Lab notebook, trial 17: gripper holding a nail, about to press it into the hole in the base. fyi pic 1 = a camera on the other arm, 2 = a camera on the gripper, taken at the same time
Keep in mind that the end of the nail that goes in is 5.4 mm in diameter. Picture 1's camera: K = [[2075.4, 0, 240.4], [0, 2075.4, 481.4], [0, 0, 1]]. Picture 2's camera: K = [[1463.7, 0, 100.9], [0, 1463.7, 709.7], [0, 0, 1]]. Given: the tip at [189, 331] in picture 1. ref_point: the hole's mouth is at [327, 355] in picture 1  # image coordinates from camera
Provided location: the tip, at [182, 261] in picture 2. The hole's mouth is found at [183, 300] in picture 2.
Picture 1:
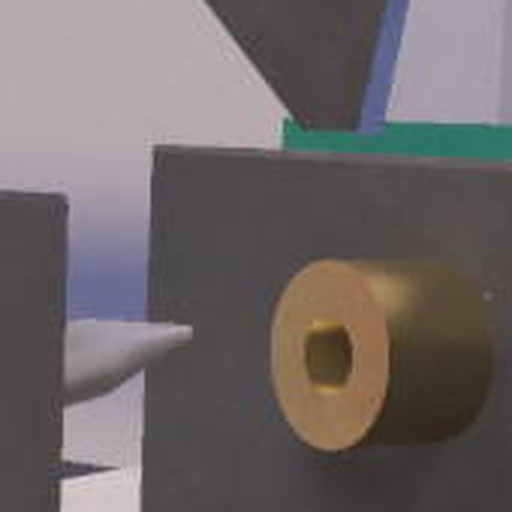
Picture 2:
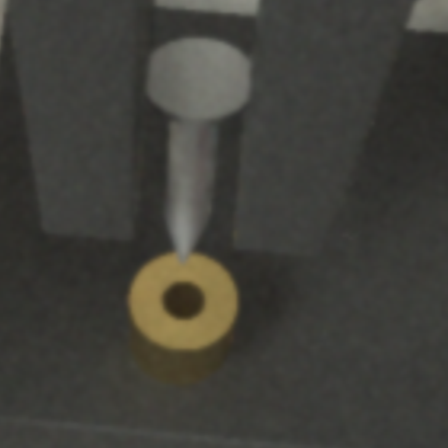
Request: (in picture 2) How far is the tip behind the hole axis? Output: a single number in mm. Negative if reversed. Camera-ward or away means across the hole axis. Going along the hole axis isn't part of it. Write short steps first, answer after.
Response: Picture 2: tip at [182, 261], hole at [183, 300]
Picture 1: tip at [189, 331], hole at [327, 355]
Let g be the gap along the axis, d the offset away from picture 2's camera, and s the offset to the right in picture 2
s ≈ -0.6 mm
In picture 2 it looks 4.5 mm out along the axis: 0.5 g + 0.87 d = 4.5
In picture 1 it looks 9.5 mm out along the axis: 0.78 g + 0.08 d + 0.62 s = 9.5
Solving: g = 12.9 mm, d = -2.2 mm
Answer: -2.2
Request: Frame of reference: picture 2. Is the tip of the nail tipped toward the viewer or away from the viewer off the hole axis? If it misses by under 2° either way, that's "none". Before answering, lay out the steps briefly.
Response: Tip at [182, 261]
20 mm back along its center line: [194, 130]
If it were straight, that would be at [192, 161]
The difference has a component of 33.7 px away from the viewer
At about 8.13 px/mm, that's 33.7 / 8.13 = 4.1 mm
Its rear end leans asin(4.1 / 20) = 12° that way, so its tip points toward the viewer
Answer: toward
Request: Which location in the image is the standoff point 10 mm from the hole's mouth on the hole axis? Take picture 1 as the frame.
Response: [216, 359]
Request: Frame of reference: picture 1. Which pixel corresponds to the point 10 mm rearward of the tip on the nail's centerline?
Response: [68, 365]
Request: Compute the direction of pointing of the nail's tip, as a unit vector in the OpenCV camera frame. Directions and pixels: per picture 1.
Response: [0.79, -0.27, 0.55]
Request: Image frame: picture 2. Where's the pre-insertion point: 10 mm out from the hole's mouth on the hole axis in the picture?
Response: [187, 259]
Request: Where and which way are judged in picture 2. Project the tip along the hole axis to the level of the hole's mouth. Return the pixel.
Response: [177, 314]
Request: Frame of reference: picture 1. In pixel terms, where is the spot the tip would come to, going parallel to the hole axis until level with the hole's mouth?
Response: [333, 327]
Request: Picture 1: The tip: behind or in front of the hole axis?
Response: in front
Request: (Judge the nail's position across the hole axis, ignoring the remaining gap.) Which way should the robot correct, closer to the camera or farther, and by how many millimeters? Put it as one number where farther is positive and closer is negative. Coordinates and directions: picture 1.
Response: +0.8 mm
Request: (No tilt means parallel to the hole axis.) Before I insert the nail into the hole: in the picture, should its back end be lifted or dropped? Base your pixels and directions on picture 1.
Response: Lifted
